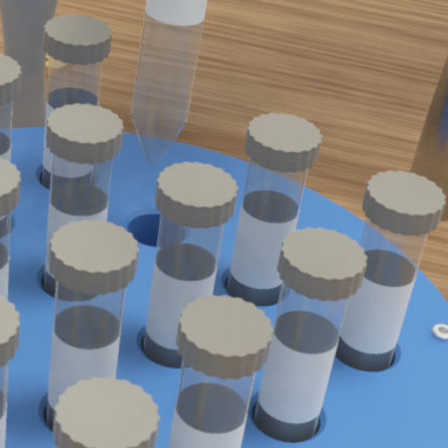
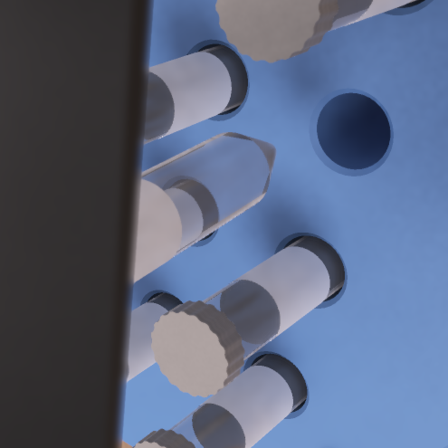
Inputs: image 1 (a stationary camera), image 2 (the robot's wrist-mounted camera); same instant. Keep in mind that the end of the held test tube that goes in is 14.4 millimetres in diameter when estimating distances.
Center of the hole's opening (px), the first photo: [156, 227]
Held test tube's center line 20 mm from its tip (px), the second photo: [213, 182]
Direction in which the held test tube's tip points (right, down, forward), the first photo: [-0.14, 0.83, 0.54]
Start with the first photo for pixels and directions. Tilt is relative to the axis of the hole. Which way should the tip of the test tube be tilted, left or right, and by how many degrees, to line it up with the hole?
Right, 2 degrees
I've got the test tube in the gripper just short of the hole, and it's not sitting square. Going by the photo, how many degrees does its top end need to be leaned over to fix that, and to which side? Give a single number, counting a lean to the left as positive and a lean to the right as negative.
2°
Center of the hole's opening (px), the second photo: [349, 133]
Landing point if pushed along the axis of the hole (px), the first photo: [143, 233]
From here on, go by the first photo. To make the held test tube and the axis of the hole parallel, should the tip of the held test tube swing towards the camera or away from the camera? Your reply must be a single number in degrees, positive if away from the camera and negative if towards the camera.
+3
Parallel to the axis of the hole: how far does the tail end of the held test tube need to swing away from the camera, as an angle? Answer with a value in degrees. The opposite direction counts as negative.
-3
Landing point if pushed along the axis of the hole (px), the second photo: [328, 121]
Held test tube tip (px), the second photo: [267, 151]
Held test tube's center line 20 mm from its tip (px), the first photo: [162, 91]
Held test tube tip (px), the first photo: [152, 160]
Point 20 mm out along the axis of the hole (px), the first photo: [164, 166]
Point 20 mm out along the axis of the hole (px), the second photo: [300, 158]
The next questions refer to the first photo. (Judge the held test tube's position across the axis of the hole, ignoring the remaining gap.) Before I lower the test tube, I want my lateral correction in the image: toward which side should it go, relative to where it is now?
The right.
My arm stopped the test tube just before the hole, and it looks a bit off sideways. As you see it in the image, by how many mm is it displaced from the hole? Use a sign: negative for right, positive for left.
+3.5 mm
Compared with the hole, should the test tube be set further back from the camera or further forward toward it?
Further back
